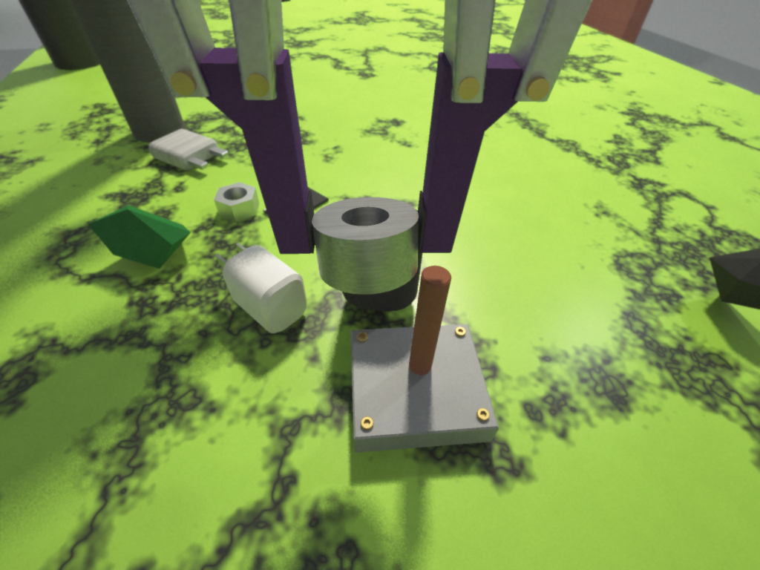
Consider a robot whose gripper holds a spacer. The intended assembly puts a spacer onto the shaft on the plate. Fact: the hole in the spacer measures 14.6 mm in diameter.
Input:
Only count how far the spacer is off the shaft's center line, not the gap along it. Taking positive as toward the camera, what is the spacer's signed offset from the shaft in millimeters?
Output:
+3.0 mm
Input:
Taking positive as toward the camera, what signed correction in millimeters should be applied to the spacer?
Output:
-3.0 mm
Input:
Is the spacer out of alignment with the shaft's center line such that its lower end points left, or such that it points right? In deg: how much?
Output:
right, 4.5°
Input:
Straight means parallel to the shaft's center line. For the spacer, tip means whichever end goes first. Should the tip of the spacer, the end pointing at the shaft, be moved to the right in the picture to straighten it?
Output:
No
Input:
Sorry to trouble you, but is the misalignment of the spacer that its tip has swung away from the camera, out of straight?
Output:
No
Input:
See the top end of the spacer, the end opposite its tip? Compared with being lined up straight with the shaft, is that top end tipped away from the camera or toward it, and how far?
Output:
Away from the camera, 13.1 degrees.
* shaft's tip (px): [436, 274]
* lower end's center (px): [368, 266]
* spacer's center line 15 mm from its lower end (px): [365, 225]
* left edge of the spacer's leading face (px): [320, 265]
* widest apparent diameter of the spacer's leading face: 98 px
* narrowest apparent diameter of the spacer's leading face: 50 px
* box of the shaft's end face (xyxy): [423, 265, 449, 284]
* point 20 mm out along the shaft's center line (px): [444, 228]
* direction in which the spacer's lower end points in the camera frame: [0.03, 0.84, 0.54]
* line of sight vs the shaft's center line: 45.4°
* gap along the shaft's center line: 0.39 cm
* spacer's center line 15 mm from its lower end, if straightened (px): [368, 231]
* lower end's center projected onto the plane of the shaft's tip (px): [368, 275]
